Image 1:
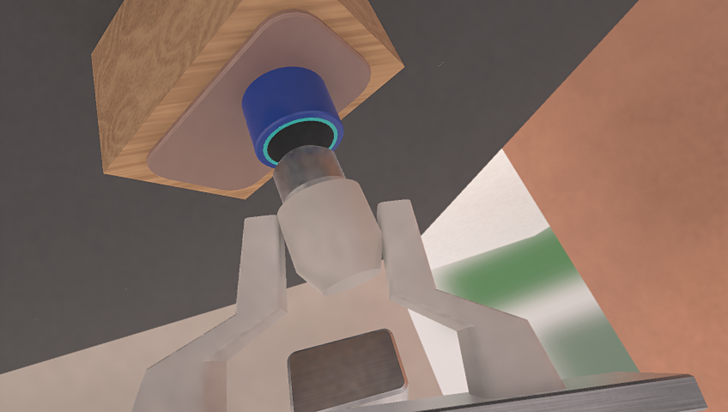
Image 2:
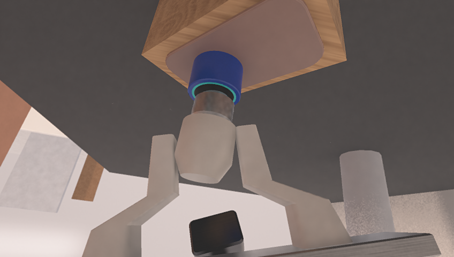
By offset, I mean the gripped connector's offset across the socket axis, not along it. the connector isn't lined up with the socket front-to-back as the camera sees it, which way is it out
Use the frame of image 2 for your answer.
forward, toward the camera
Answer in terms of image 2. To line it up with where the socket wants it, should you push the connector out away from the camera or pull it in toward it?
Push out
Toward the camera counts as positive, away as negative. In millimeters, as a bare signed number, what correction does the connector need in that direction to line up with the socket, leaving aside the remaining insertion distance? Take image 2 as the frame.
-3
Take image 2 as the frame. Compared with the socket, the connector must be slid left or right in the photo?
Left
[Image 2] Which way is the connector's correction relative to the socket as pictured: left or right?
Left
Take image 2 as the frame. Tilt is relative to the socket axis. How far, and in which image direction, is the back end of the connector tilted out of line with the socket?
2.3° to the left
